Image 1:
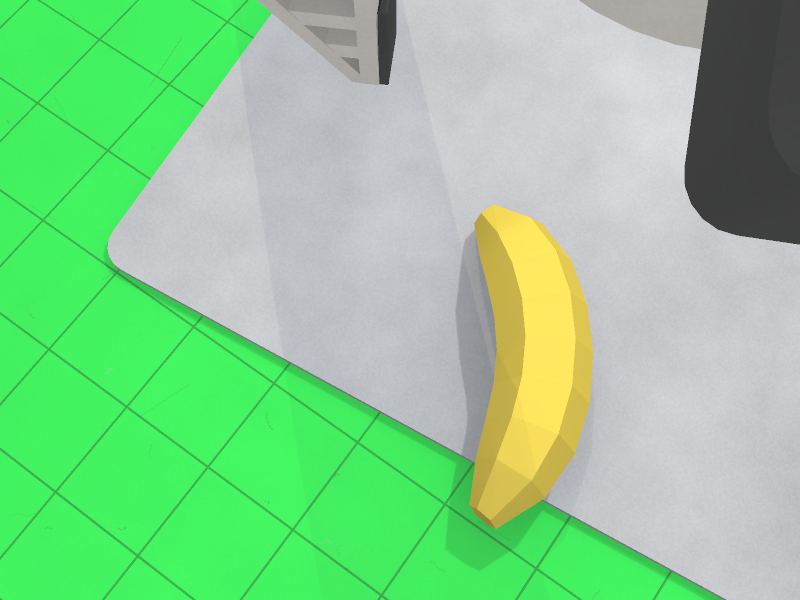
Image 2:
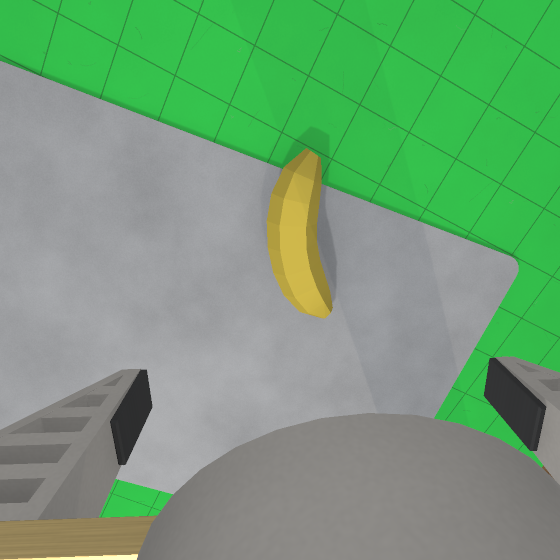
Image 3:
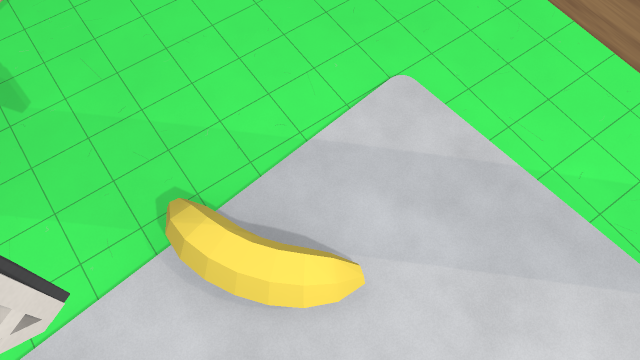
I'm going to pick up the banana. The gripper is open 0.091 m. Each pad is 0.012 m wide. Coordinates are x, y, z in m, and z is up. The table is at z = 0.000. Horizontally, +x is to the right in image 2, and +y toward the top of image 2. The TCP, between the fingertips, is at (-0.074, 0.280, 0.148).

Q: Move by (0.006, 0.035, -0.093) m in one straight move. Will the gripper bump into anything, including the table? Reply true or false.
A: false

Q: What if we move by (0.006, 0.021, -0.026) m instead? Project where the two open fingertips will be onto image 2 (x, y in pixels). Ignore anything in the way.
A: (188, 283) and (474, 274)

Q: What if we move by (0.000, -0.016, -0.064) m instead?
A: (196, 334) and (406, 328)

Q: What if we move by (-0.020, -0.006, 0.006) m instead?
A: (70, 420) and (419, 408)

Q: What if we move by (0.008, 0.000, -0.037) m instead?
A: (203, 328) and (456, 320)

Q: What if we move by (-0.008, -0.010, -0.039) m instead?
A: (162, 351) and (407, 343)

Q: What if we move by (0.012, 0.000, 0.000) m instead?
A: (192, 387) and (527, 376)
